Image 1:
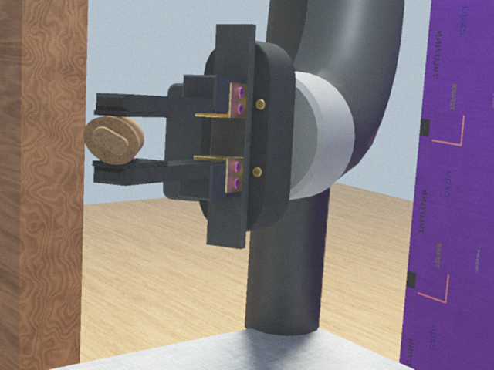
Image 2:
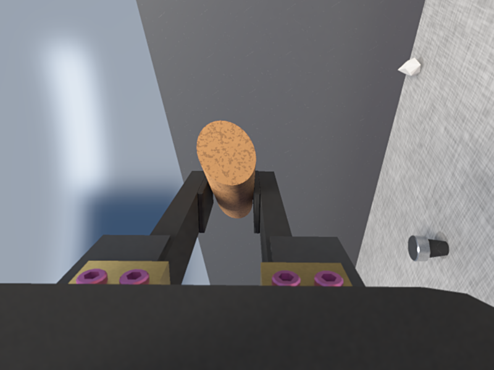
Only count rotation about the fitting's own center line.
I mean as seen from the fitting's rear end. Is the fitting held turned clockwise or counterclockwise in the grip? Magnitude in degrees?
counterclockwise, 27.5 deg
